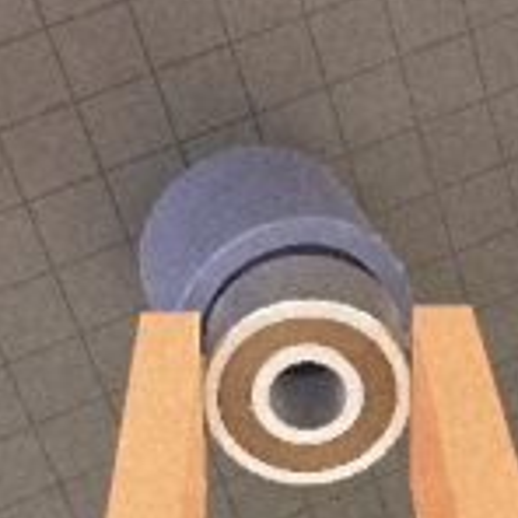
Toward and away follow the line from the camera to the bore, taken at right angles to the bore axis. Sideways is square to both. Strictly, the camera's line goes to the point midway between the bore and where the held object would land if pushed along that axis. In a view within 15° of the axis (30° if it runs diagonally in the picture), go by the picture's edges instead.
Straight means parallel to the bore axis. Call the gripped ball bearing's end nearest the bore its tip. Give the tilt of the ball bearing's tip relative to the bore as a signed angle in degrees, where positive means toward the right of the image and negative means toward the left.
+12°
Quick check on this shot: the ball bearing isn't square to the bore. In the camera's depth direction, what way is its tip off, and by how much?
Away from the camera, 6°
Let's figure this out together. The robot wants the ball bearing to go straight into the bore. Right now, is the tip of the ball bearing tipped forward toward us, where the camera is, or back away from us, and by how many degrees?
Back away from us, 6 degrees.
